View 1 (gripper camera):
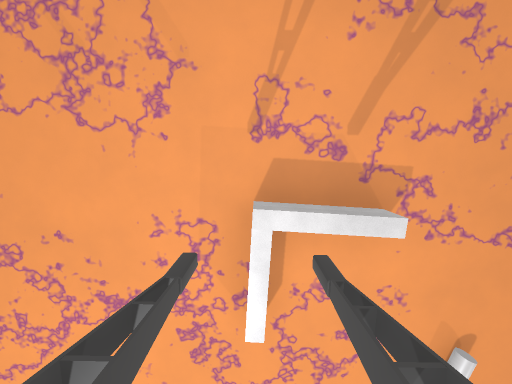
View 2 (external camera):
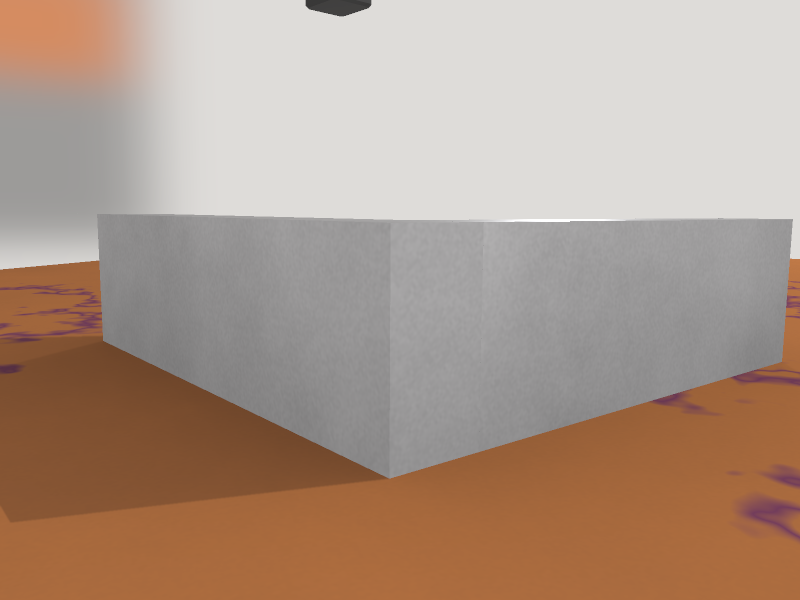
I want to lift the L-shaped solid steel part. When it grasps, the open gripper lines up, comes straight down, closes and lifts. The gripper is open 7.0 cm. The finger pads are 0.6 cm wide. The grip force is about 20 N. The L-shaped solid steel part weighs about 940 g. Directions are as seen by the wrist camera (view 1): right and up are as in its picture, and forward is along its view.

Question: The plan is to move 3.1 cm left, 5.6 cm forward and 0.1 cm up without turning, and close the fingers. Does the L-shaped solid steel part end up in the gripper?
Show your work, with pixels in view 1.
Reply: Open fingertips: (180, 237) and (260, 239)
Their height above the table: 1.6 cm
Way in: a finger hits the L-shaped solid steel part at (271, 242).
Answer: No

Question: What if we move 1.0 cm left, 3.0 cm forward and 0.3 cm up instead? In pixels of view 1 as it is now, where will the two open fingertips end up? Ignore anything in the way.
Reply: (196, 243) and (288, 245)

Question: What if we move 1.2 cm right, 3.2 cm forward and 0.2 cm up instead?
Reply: (225, 243) and (316, 245)

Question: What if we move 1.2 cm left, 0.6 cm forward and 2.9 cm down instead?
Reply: (181, 301) and (290, 303)

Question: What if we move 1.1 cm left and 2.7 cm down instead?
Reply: (179, 303) and (293, 305)

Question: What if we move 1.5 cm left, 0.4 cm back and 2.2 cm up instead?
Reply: (170, 224) and (288, 226)

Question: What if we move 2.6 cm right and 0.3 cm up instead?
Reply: (240, 255) and (354, 257)

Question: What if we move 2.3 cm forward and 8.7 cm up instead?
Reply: (206, 128) and (303, 129)
